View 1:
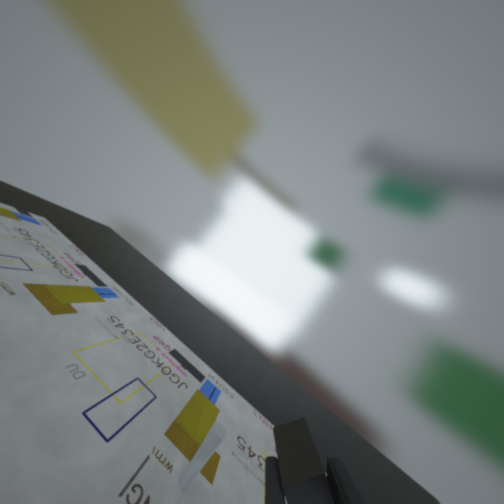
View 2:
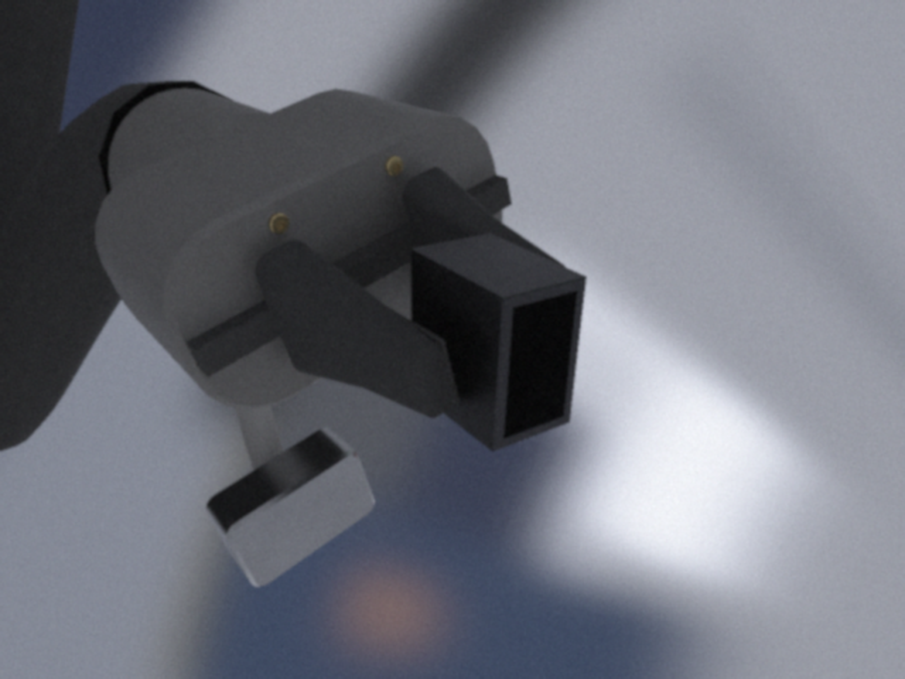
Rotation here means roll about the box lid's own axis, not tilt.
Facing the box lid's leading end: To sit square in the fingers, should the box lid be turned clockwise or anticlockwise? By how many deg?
anticlockwise, 16.8°
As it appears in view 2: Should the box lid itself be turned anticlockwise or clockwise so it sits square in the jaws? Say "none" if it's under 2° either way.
anticlockwise
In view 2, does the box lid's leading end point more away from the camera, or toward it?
toward
